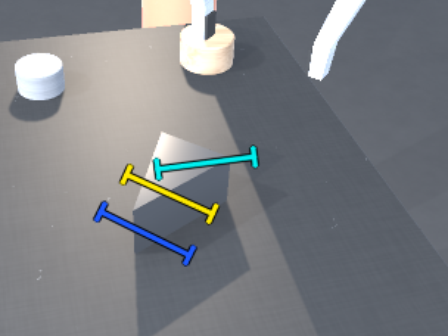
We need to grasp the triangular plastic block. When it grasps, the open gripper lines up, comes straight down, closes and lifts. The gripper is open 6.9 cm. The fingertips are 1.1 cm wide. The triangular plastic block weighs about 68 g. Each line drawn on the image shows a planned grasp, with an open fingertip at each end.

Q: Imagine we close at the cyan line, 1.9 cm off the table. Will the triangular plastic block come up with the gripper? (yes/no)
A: no
